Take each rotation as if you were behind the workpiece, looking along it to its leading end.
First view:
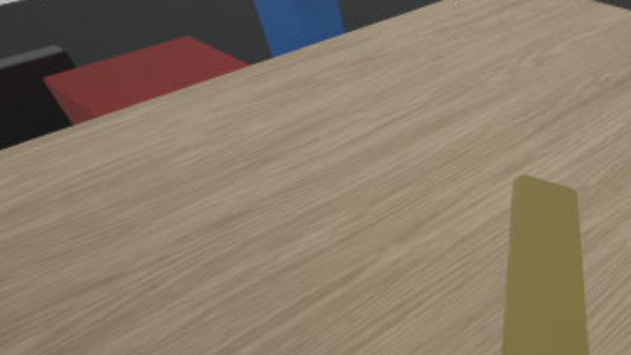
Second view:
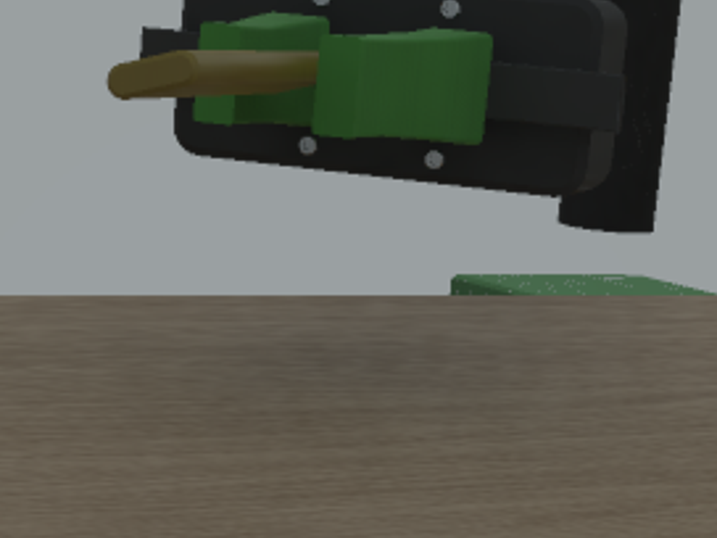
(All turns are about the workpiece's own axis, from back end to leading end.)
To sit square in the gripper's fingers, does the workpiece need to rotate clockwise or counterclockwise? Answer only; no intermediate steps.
Counterclockwise
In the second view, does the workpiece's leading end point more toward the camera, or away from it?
Toward
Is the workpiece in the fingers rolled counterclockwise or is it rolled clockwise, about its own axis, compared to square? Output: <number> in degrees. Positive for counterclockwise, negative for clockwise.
-17
